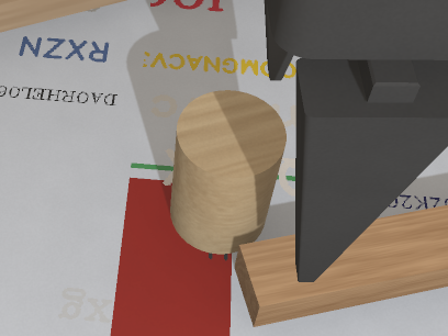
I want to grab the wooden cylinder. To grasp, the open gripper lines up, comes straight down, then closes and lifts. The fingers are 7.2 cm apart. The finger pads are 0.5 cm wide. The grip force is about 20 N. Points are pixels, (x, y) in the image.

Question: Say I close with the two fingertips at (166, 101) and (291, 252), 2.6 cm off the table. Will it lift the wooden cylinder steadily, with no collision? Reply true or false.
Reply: true
